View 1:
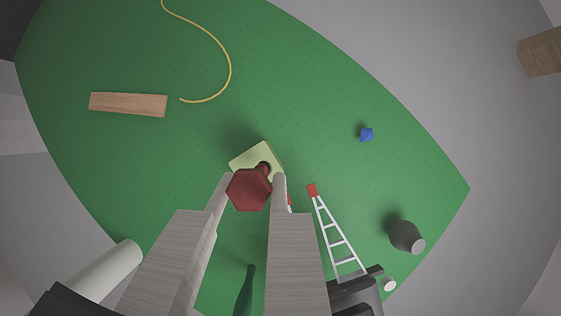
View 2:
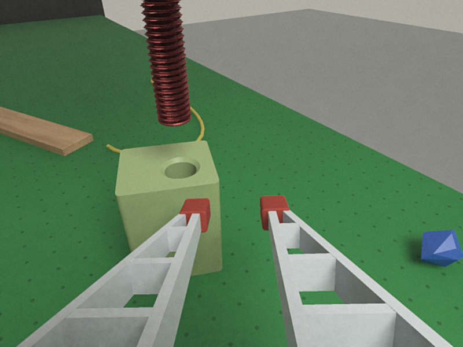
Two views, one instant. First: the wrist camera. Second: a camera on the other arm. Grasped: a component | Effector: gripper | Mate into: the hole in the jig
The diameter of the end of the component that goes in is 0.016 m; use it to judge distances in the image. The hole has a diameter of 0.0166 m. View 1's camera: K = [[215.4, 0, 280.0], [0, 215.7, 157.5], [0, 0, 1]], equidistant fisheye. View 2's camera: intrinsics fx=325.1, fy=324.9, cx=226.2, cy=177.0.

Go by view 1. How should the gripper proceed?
It's lined up and straight, so push it straight in.

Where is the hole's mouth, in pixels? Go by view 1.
[263, 168]

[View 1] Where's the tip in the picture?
[261, 171]

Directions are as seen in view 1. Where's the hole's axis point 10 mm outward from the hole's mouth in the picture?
[262, 169]

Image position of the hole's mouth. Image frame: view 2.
[180, 167]

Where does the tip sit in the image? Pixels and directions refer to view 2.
[174, 119]

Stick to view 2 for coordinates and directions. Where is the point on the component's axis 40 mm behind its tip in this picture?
[163, 27]

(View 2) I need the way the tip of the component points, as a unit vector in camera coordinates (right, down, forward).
[0.02, 0.82, 0.57]

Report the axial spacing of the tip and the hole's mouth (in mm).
26.8 mm

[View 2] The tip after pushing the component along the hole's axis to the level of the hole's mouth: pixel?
[180, 167]

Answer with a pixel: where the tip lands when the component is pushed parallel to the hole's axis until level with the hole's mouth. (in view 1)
[263, 168]
